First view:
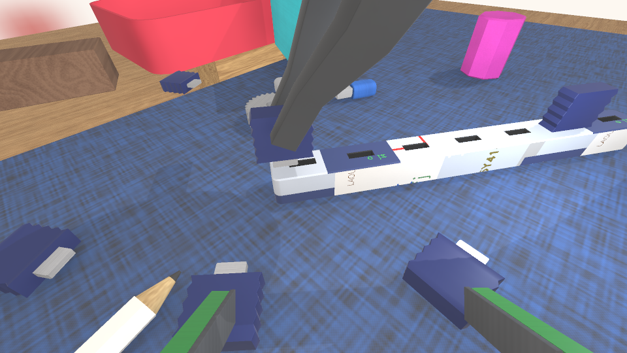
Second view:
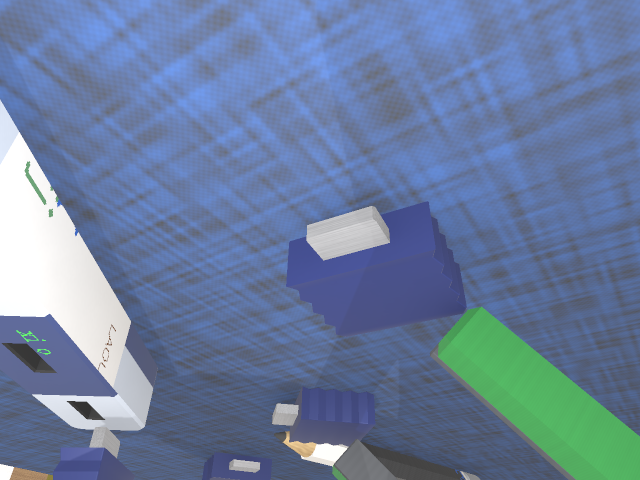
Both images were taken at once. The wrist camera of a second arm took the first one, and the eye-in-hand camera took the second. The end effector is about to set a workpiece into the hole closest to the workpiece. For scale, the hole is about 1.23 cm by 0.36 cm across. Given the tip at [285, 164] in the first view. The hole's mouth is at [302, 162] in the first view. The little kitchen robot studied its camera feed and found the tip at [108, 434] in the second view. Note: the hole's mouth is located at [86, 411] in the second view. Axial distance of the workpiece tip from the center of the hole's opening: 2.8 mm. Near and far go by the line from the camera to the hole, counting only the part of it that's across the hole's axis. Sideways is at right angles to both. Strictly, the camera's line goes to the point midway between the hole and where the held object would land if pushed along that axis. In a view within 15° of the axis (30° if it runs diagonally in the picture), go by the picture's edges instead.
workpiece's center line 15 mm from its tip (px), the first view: [283, 137]
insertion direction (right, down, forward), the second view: [0.02, -0.80, 0.60]
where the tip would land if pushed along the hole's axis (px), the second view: [111, 422]
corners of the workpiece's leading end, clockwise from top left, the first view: [273, 164], [296, 161], [297, 164], [273, 167]
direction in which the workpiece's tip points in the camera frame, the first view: [-0.01, 0.73, 0.69]
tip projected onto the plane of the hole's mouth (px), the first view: [285, 169]

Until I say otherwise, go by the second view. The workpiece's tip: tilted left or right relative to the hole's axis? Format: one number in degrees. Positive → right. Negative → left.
-1

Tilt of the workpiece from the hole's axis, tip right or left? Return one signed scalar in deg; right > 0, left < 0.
-1
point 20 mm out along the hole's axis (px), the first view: [300, 126]

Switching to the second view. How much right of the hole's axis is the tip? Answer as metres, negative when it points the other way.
0.0059
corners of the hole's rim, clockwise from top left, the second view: [68, 401], [85, 402], [103, 419], [88, 419]
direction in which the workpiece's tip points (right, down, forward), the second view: [-0.01, -0.79, 0.62]

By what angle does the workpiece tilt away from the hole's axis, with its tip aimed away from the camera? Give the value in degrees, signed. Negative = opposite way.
2

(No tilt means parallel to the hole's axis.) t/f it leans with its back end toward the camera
true

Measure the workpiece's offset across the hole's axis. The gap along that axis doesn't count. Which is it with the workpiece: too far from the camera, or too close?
Too far from the camera, 6.5 mm.

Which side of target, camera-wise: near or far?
Far.

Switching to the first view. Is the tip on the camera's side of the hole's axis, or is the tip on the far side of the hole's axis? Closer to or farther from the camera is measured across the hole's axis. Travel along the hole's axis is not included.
camera's side

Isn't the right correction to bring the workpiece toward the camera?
No
